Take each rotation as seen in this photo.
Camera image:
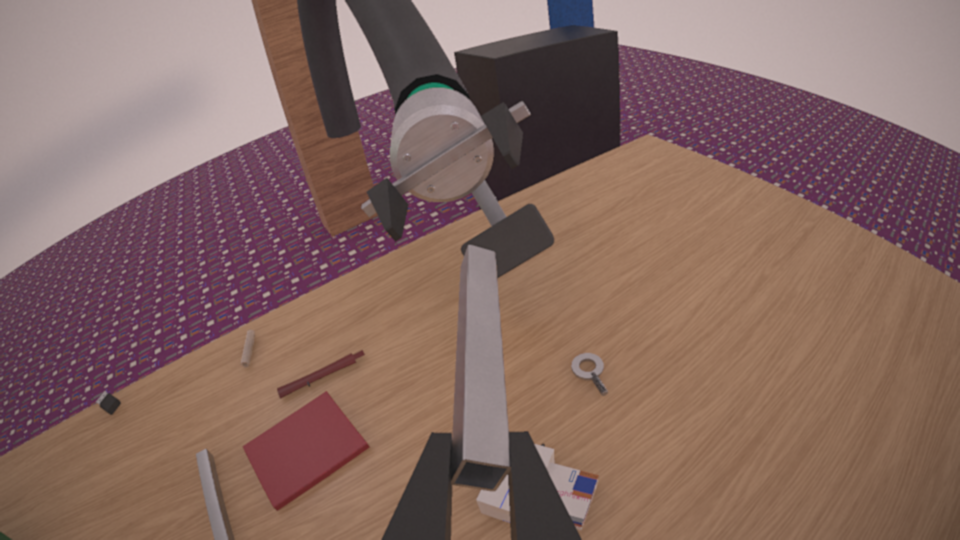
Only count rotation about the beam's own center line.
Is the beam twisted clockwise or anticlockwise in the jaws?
Clockwise

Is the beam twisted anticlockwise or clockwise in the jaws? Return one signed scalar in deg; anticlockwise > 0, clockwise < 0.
-18.6
